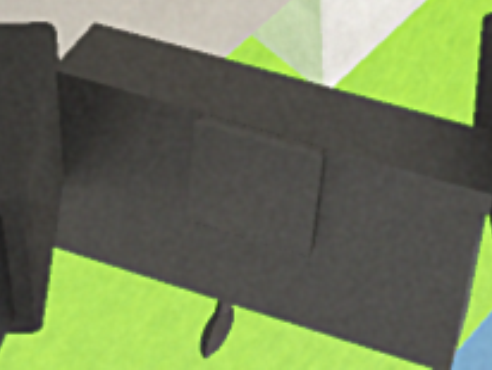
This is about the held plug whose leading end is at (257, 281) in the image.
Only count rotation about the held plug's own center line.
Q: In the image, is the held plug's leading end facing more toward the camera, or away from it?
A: Away

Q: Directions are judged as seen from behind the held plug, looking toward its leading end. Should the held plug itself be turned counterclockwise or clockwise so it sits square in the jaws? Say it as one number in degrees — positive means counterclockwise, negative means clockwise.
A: 20.3

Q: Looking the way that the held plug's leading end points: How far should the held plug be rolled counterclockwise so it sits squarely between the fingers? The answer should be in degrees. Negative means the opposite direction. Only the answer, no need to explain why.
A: 20.3

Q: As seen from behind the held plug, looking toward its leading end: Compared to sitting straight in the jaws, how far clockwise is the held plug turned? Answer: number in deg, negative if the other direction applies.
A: 20.3

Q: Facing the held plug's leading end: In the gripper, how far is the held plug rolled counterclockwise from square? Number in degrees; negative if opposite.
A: 20.3
